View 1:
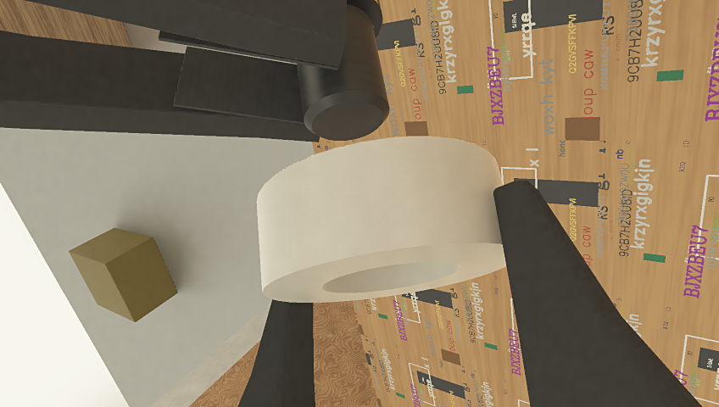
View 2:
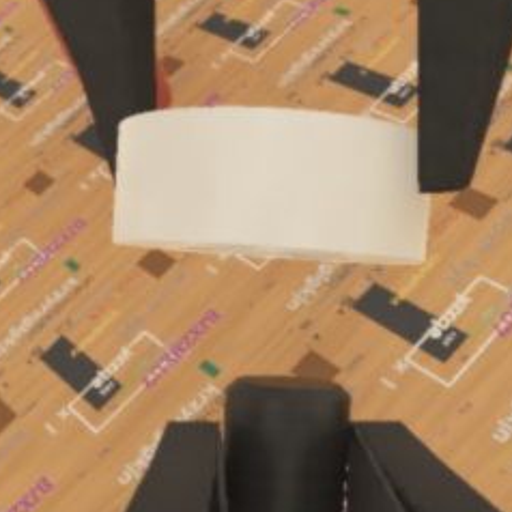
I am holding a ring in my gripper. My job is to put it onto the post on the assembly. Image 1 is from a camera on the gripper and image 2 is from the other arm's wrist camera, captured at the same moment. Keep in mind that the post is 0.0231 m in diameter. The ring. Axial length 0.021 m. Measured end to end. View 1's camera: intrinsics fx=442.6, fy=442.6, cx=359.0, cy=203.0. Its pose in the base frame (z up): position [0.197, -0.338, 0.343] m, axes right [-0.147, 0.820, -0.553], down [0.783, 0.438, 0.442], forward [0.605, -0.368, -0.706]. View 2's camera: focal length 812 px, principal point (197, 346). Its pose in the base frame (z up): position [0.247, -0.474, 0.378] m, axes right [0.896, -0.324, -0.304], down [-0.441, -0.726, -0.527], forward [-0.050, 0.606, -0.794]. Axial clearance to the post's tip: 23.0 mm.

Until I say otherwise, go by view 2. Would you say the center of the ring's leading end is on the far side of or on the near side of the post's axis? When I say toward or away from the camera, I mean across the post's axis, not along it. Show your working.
View 2: leading end at (265, 253), post at (288, 381)
View 1: leading end at (377, 193), post at (348, 122)
Let g be the gap along the axis, d the offset away from view 2's camera, and s the offset to the right in view 2
s ≈ -5.6 mm
In view 2 it looks 23.1 mm out along the axis: 0.99 g + 0.11 d = 23.1
In view 1 it looks 4.1 mm across the axis (right is positive): 0.92 d - 0.39 s = 4.1
Solving: g = 23.1 mm, d = 2.1 mm
Answer: far side

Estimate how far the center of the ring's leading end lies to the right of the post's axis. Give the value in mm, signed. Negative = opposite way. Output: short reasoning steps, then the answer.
Leading end at (265, 253), post at (288, 381)
Gap along the axis ≈ 23.0 mm
Pushed straight on, it lands at (258, 378)
Its miss has a component of 30.5 px left
Scale that way ≈ 5.45 px/mm
Offset = 30.5 / 5.45 = 5.6 mm
Answer: -5.6

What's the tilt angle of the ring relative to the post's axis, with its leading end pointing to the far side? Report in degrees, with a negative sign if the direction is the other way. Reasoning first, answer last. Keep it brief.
If it were straight, the ring would be seen about 92° from end-on
It's seen about 92° from end-on
Its tail end leans 92 - 92 = 0°
Answer: 0
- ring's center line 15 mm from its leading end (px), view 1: (387, 255)
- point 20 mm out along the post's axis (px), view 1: (359, 191)
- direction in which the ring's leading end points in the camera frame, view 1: [-0.14, -0.93, 0.34]
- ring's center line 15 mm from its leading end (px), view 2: (272, 170)
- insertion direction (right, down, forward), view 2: [-0.06, 1.00, 0.08]
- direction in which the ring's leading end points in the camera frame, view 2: [-0.07, 0.99, 0.09]
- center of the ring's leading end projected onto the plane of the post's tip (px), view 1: (362, 111)
